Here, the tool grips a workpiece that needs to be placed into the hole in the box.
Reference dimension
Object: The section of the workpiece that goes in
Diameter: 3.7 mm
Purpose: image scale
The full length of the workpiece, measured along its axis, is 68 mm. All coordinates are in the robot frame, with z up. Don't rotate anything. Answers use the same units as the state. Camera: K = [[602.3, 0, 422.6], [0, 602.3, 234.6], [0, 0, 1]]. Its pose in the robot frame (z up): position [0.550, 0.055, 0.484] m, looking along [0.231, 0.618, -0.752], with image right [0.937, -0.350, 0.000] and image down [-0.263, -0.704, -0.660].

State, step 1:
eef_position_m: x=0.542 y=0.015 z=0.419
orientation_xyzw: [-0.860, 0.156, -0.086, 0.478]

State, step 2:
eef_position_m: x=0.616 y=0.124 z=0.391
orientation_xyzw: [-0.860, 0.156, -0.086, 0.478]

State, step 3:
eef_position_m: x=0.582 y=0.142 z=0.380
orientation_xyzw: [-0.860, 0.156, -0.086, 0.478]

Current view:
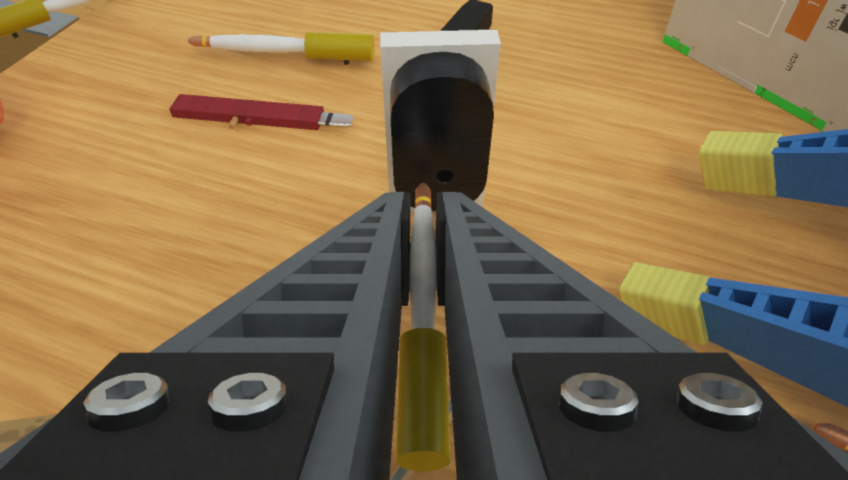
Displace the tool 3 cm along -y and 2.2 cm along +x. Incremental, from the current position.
x=0.022 y=-0.030 z=0.000
